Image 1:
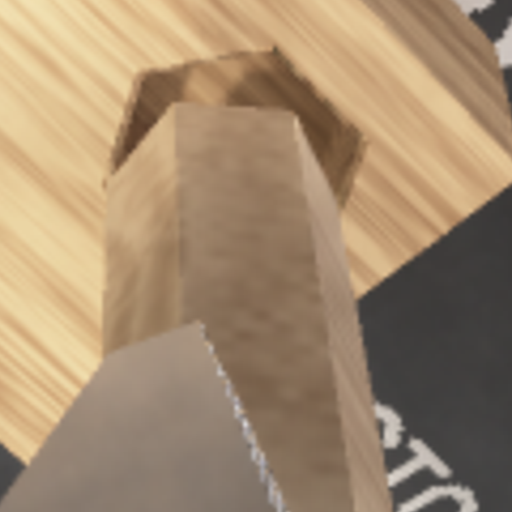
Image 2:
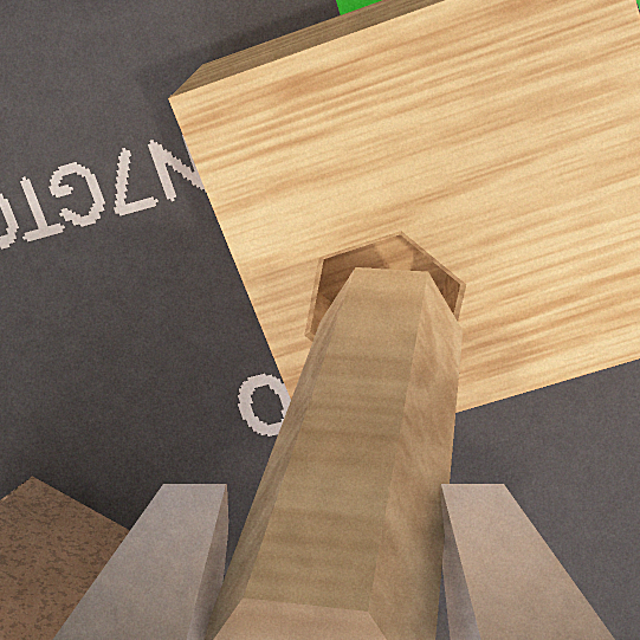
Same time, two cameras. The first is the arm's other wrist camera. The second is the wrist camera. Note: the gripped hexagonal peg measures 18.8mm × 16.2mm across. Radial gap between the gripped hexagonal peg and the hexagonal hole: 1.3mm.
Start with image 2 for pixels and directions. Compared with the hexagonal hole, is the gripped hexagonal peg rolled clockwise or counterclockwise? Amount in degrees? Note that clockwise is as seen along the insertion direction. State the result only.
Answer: clockwise, 20 deg

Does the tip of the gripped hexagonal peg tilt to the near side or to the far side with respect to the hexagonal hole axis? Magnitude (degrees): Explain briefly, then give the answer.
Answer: If it were straight, the gripped hexagonal peg would be seen about 24° from end-on
It's seen about 28° from end-on
Its rear end leans 28 - 24 = 4° to the far side, so its tip points to the near side
So: near side, 4 deg

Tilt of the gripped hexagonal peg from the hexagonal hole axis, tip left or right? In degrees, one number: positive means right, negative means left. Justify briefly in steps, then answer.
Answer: Tip at [390, 326]
50 mm back along its center line: [328, 597]
If it were straight, that would be at [396, 570]
The difference has a component of 69.4 px left
At about 11.79 px/mm, that's 69.4 / 11.79 = 5.9 mm
Its rear end leans asin(5.9 / 50) = 7° that way, so its tip points right
So: 7

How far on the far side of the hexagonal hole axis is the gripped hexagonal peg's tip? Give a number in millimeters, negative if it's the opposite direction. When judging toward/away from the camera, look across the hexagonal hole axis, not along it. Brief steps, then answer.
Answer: Image 2: tip at [390, 326], hexagonal hole at [384, 310]
Image 1: tip at [222, 192], hexagonal hole at [233, 166]
Let g be the gap along the axis, d the offset away from image 2's camera, and s the offset to the right in image 2
s ≈ 0.8 mm
In image 2 it looks 2.0 mm out along the axis: 0.39 g + 0.92 d - 0.01 s = 2.0
In image 1 it looks 2.2 mm out along the axis: 0.47 g - 0.46 d - 0.75 s = 2.2
Solving: g = 5.7 mm, d = -0.2 mm
So: -0.2
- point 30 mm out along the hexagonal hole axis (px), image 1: [209, 371]
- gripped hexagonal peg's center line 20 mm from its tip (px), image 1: [234, 347]
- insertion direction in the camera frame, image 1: [0.04, -0.40, 0.91]
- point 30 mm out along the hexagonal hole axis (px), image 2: [385, 420]
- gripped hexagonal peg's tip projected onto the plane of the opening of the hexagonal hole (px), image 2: [390, 308]
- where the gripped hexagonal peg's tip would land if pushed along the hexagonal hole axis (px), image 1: [226, 159]

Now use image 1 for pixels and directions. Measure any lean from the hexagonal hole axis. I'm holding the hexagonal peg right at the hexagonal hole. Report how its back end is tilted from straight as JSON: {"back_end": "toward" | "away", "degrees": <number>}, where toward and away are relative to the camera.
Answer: {"back_end": "away", "degrees": 4}

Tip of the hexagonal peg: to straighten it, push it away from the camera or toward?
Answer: Away
